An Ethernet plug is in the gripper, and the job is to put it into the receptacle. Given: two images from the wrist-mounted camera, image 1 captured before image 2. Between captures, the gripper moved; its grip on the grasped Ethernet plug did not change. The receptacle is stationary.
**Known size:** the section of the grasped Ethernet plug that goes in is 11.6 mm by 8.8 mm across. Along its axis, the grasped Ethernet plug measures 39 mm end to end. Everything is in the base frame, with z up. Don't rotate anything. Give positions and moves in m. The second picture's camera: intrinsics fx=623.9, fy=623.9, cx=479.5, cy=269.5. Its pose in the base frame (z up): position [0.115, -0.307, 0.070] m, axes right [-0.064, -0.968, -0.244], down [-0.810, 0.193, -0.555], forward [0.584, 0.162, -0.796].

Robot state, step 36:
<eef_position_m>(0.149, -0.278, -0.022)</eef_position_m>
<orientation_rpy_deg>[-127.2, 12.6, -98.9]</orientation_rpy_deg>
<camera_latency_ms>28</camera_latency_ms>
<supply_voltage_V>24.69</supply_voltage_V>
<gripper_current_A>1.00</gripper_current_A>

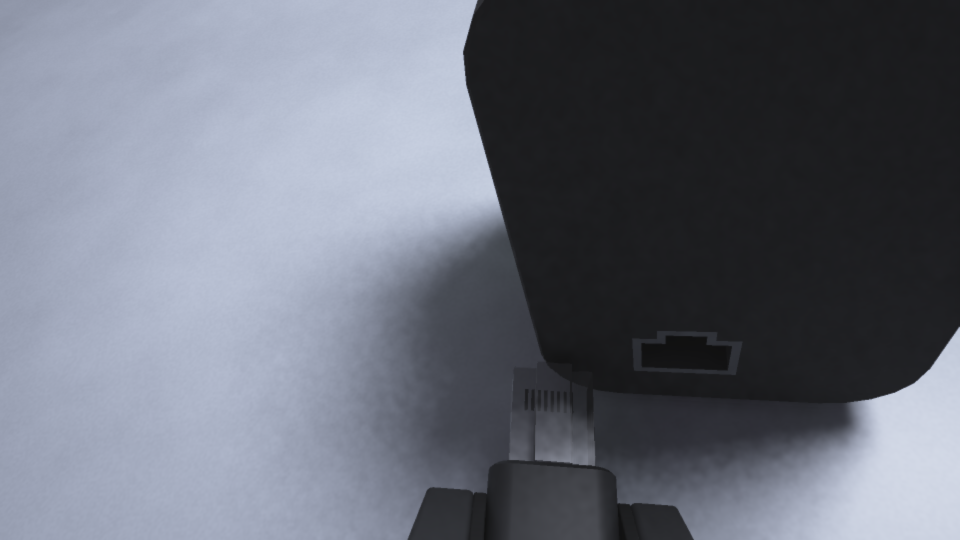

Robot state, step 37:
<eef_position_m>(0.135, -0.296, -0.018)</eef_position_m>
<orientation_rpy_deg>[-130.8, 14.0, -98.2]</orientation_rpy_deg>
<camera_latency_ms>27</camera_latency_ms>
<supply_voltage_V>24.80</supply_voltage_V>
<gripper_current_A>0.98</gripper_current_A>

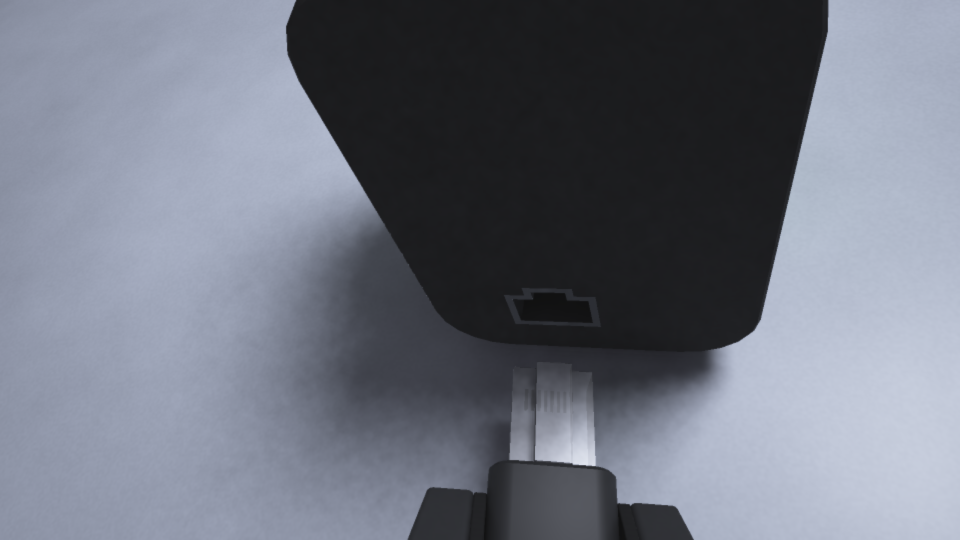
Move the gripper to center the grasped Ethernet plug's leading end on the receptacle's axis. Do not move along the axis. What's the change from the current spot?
(0.000, 0.001, 0.001)
